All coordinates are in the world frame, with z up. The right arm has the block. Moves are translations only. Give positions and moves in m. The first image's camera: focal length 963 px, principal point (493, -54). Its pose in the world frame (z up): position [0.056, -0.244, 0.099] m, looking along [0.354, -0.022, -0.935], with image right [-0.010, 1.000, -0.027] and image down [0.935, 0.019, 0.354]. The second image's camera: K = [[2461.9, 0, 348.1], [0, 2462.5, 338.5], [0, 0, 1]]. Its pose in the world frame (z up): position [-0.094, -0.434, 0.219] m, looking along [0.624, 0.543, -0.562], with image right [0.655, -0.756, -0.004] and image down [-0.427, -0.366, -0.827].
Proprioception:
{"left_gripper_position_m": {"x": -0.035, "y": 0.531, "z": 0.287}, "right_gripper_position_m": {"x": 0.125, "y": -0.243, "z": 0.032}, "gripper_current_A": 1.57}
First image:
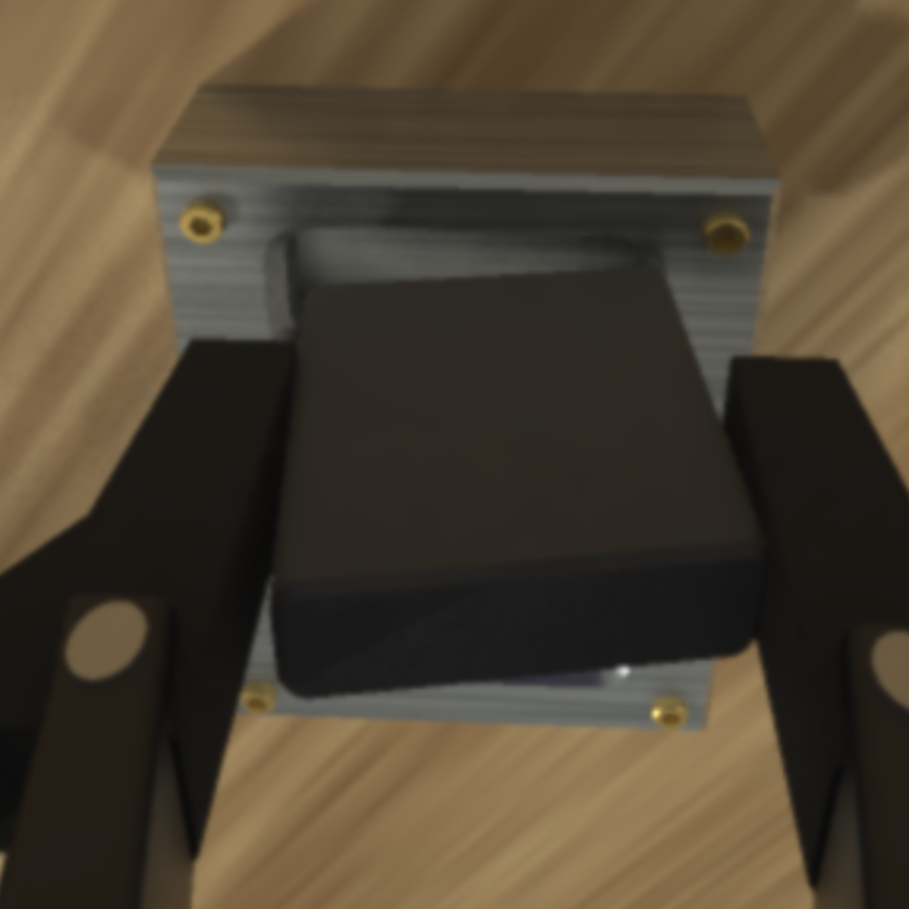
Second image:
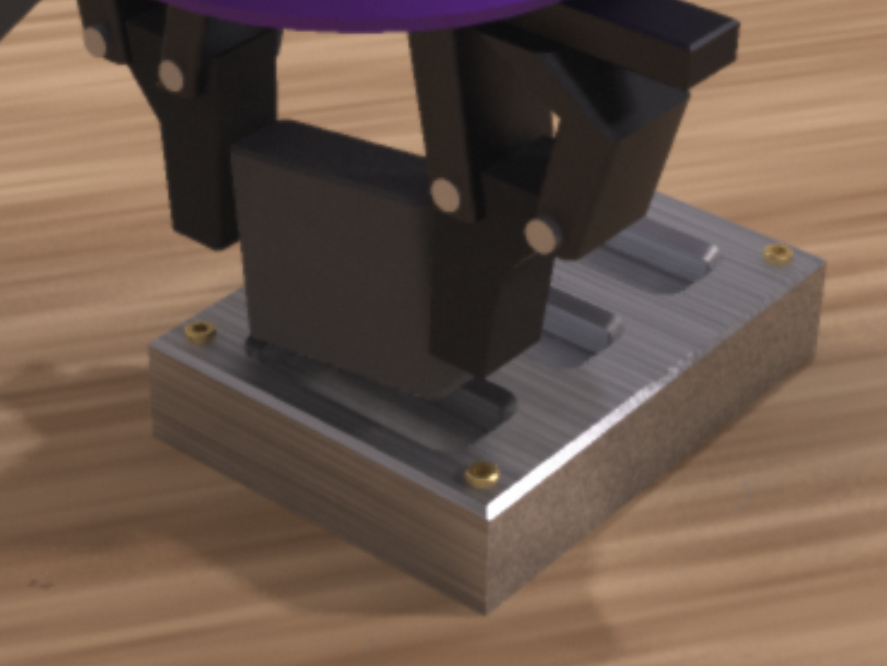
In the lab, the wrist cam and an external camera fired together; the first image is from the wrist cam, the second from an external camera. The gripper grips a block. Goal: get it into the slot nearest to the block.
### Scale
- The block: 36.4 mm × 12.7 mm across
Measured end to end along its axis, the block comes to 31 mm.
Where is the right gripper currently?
{"x": 0.125, "y": -0.243, "z": 0.032}

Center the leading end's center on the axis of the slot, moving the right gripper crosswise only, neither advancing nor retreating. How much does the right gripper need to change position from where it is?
{"x": 0.000, "y": -0.003, "z": 0.000}

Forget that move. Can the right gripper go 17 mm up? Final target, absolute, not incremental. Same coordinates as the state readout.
{"x": 0.125, "y": -0.243, "z": 0.049}
